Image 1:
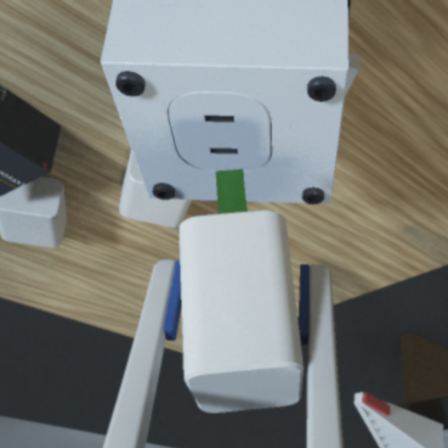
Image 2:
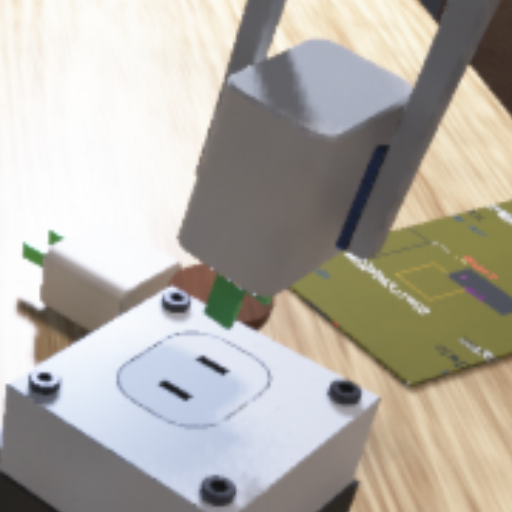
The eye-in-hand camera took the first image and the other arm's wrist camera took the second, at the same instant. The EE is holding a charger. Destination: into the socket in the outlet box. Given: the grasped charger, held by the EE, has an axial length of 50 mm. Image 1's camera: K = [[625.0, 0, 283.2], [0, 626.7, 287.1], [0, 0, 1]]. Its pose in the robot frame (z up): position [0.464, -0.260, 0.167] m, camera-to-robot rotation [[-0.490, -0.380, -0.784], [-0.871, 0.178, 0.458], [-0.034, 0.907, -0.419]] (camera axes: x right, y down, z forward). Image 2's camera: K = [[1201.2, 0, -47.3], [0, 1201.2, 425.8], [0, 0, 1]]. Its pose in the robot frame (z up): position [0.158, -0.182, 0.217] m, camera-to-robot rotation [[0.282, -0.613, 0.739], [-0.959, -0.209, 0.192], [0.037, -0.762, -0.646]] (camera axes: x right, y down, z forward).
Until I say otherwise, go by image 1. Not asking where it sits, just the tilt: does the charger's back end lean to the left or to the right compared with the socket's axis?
Right
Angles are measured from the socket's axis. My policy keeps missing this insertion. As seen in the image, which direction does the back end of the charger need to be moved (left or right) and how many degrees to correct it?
Left, 7.6 degrees
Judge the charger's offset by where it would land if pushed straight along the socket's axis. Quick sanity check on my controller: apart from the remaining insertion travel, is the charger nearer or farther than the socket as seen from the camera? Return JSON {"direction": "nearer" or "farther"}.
{"direction": "nearer"}
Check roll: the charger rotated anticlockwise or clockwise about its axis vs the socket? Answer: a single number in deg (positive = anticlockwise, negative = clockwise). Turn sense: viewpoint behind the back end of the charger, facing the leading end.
0.2
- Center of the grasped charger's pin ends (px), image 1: (231, 186)
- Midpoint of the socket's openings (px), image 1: (221, 135)
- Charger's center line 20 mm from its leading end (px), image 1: (237, 261)
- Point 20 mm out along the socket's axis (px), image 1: (215, 202)
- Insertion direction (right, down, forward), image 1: [0.03, -0.91, 0.42]
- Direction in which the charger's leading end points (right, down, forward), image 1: [-0.10, -0.90, 0.41]
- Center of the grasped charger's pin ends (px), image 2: (236, 309)
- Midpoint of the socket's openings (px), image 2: (194, 377)
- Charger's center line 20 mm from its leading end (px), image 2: (268, 227)
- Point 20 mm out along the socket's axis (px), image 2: (211, 297)
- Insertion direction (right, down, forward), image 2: [-0.04, 0.76, 0.65]
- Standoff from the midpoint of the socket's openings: 17.6 mm
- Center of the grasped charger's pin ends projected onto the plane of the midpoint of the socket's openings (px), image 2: (220, 379)
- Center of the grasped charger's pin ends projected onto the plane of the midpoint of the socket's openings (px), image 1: (236, 126)
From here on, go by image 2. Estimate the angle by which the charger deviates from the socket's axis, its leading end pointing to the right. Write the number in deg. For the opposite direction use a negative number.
-6.6
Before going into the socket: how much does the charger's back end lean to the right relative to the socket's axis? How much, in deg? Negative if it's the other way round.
6.6
